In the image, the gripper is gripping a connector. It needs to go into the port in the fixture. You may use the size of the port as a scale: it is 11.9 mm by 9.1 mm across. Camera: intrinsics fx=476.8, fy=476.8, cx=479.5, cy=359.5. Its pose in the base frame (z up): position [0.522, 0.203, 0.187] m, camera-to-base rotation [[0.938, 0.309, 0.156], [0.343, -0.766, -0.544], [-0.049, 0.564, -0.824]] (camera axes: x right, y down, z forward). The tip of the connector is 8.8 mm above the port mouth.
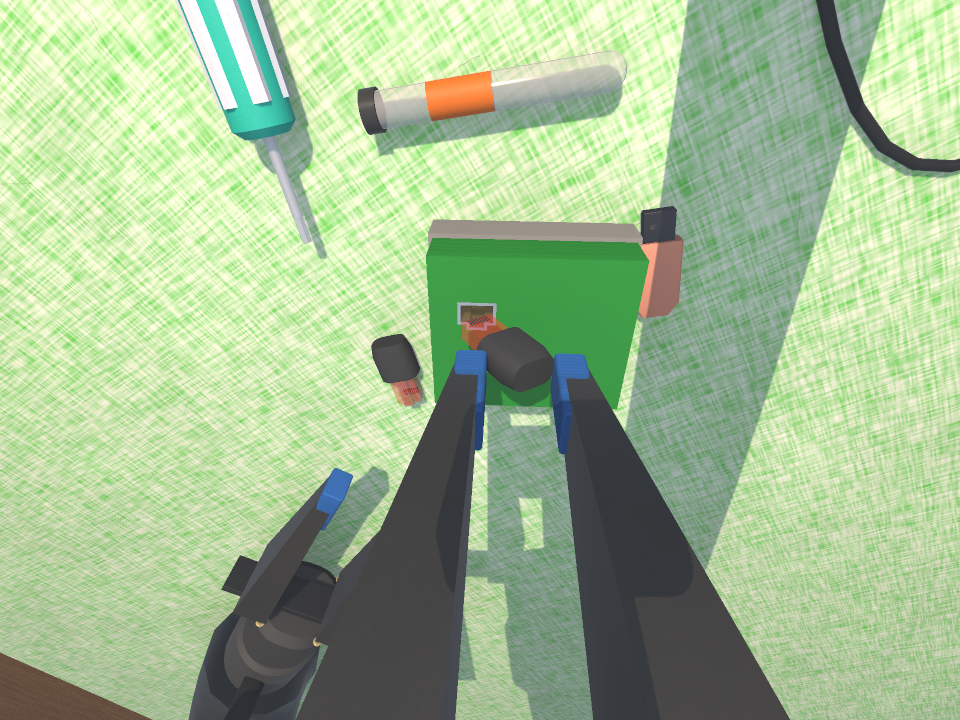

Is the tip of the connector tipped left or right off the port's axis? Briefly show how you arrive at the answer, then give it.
Tip at (475, 326)
30 mm back along its center line: (526, 367)
If it were straight, that would be at (469, 376)
The difference has a component of 55.7 px right
At about 3.3 px/mm, that's 55.7 / 3.3 = 16.9 mm
Its rear end leans asin(16.9 / 30) = 34° that way, so its tip points left
=> Left
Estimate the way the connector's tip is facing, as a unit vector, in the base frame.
[-0.53, -0.20, -0.82]
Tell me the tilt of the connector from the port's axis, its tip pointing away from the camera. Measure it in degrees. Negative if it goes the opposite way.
4
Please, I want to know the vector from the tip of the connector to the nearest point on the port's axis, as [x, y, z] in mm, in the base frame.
[0.0, 0.0, 0.0]
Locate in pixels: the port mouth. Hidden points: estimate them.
(476, 314)
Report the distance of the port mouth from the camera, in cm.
17.6 cm
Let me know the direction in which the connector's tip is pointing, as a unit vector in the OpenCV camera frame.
[-0.53, -0.47, 0.71]
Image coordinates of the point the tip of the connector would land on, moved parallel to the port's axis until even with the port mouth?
(476, 314)
